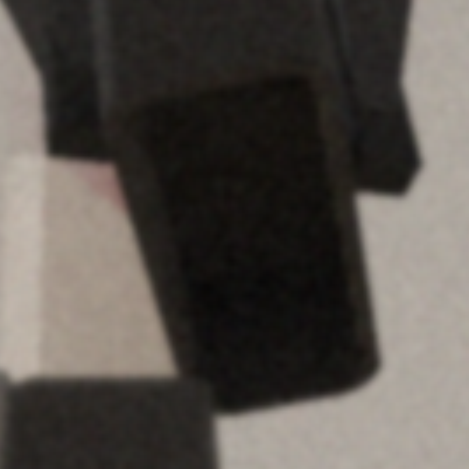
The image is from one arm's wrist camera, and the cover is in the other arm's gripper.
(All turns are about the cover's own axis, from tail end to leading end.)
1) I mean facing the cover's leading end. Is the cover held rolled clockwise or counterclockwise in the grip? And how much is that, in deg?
counterclockwise, 25 degrees
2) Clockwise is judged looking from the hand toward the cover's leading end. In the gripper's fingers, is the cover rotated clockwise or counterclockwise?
clockwise
